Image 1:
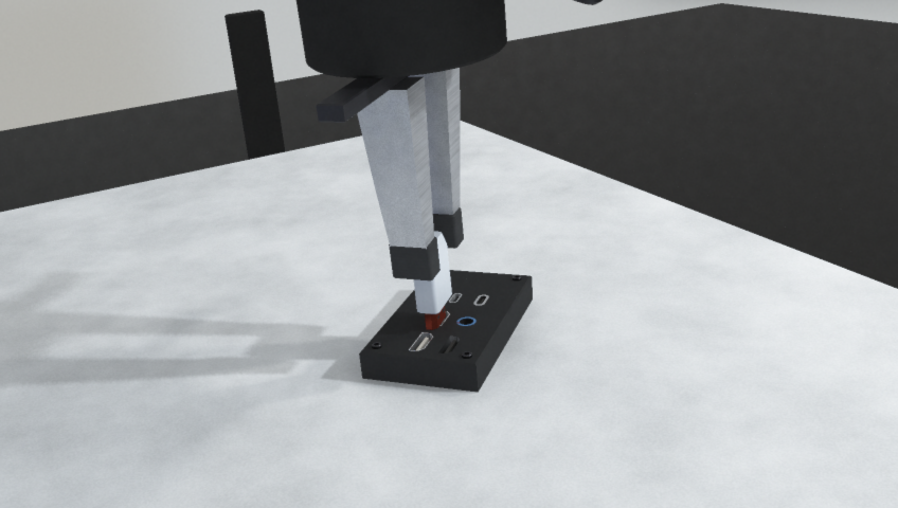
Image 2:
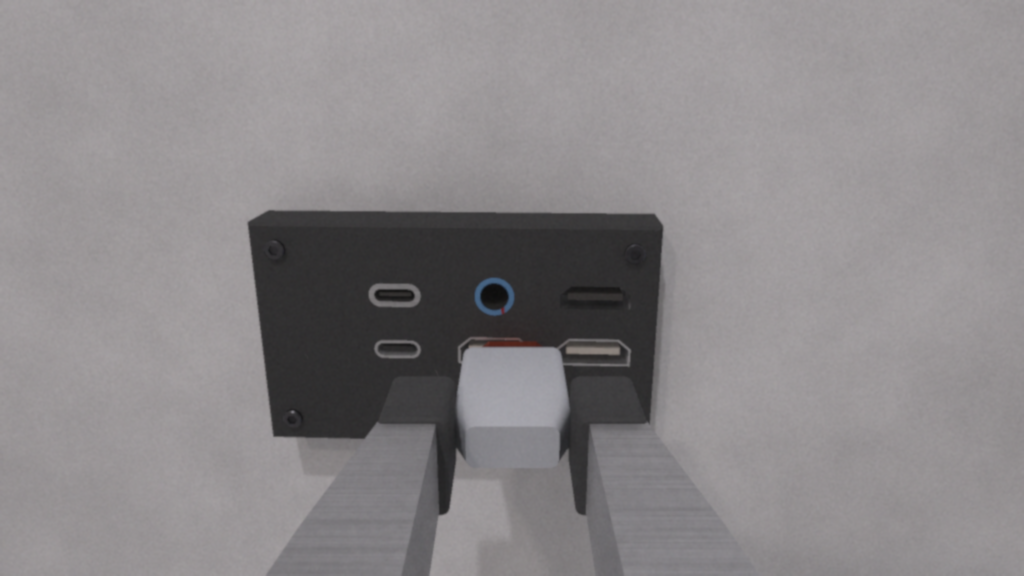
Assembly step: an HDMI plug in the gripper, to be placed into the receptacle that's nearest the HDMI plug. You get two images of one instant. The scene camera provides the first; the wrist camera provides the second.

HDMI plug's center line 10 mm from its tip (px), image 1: [434, 301]
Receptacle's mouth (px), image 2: [494, 350]
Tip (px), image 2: [512, 350]
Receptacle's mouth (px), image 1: [439, 319]
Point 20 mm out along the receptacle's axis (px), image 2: [487, 393]

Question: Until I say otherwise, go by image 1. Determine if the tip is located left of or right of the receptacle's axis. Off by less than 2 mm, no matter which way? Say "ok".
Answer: ok

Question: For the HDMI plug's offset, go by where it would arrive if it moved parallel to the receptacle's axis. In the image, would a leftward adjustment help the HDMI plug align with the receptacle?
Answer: No
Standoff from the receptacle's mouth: 0.4 mm
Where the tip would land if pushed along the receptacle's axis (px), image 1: [437, 323]

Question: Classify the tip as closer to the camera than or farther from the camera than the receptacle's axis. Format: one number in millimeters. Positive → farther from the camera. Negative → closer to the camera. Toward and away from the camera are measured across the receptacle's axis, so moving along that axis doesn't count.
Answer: -3.6

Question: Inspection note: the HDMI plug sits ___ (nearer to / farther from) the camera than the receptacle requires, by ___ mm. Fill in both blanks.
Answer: Nearer to, 3.6 mm
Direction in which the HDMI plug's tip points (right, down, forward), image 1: [0.09, 0.90, 0.42]

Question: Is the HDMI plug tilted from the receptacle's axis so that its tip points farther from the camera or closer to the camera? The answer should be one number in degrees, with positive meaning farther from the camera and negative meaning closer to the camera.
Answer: 2.3
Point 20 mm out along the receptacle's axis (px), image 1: [435, 276]
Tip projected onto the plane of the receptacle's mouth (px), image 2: [512, 349]
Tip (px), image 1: [437, 322]

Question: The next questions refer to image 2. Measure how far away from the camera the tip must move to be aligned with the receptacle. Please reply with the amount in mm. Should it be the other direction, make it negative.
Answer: 0.8

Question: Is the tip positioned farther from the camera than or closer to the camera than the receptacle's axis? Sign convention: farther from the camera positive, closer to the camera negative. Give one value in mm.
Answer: -0.8
